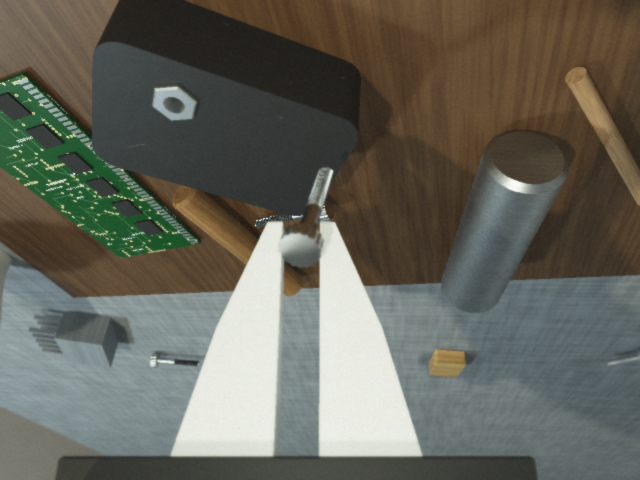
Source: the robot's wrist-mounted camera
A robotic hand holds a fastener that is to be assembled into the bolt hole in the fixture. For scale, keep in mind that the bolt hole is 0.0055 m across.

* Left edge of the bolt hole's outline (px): (163, 102)
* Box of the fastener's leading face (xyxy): [318, 166, 333, 179]
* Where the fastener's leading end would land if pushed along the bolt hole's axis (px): (328, 143)
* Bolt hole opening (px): (174, 105)
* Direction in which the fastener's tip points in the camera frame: [0.19, -0.62, 0.76]
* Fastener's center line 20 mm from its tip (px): (310, 218)

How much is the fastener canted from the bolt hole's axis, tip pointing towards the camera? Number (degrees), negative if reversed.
-15

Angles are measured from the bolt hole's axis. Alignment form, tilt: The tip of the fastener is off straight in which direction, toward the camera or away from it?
The tip is off straight by 15° away from the camera.
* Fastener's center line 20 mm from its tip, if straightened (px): (320, 237)
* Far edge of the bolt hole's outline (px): (173, 113)
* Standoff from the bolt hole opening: 10.3 mm
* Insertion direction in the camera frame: [0.07, -0.83, 0.55]
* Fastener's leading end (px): (326, 172)

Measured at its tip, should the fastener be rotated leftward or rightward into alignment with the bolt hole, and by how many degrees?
Leftward, 11°

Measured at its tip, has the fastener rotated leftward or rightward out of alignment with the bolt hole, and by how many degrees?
Rightward, 11°
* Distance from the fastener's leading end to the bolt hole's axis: 41.0 mm
